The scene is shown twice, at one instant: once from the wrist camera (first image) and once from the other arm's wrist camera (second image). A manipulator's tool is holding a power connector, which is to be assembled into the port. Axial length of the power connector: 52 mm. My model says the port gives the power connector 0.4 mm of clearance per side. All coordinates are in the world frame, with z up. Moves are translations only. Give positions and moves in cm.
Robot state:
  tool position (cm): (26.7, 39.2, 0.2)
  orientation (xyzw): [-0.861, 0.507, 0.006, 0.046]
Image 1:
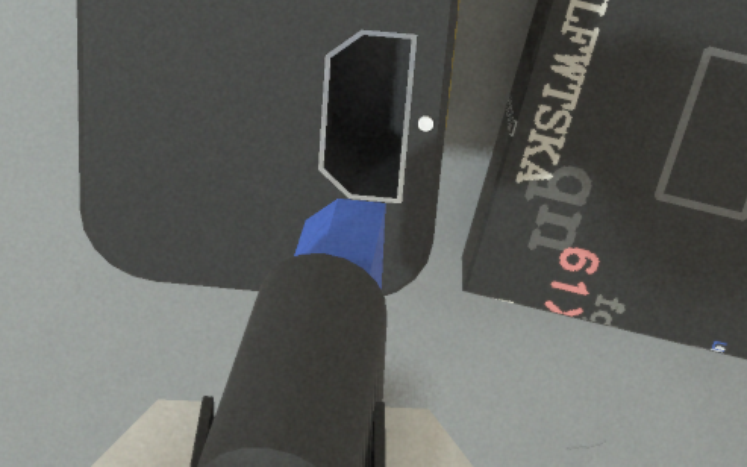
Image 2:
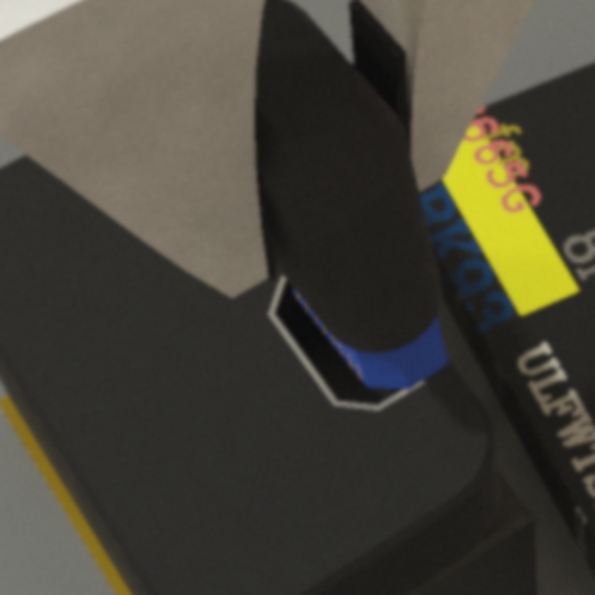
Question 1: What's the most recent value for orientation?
[-0.861, 0.507, 0.006, 0.046]
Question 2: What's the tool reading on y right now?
39.2
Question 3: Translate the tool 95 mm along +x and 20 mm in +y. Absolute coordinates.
(36.2, 41.2, 0.2)
